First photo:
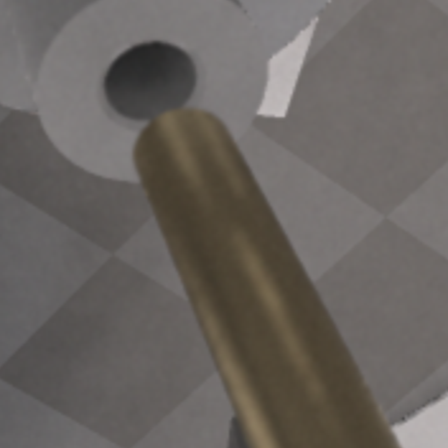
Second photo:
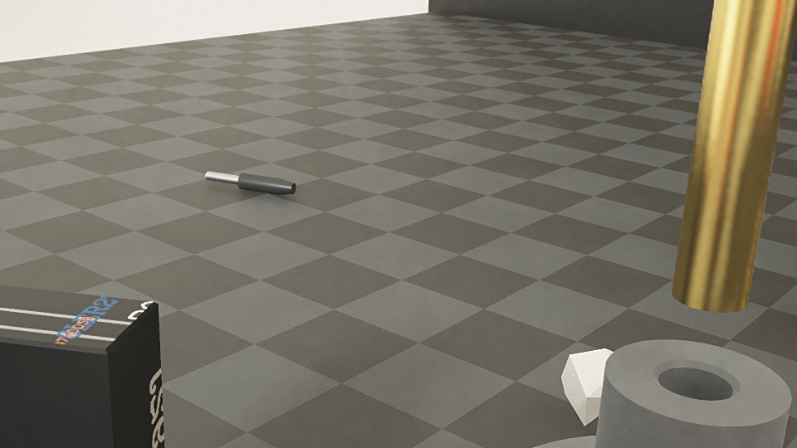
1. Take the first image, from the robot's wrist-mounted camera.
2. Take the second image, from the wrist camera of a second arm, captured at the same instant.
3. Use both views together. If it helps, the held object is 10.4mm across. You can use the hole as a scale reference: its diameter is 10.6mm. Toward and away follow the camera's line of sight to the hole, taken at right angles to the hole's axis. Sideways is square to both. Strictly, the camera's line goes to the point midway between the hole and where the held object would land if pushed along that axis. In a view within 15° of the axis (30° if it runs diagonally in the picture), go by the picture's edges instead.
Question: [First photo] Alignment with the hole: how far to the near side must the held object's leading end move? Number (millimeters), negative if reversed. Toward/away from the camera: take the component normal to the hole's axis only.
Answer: 0.0
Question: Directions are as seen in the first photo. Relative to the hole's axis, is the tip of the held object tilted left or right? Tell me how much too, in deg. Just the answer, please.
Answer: 0°
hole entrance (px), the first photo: (152, 85)
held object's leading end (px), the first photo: (182, 150)
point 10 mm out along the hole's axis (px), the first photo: (174, 134)
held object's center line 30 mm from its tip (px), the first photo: (276, 350)
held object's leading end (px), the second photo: (709, 297)
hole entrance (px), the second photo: (696, 379)
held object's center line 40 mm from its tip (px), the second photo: (755, 11)
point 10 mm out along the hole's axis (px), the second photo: (706, 317)
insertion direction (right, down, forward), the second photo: [-0.04, 0.94, 0.33]
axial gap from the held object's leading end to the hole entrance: 13.1 mm
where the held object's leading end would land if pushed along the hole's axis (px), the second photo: (696, 379)
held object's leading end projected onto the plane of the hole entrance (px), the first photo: (152, 86)
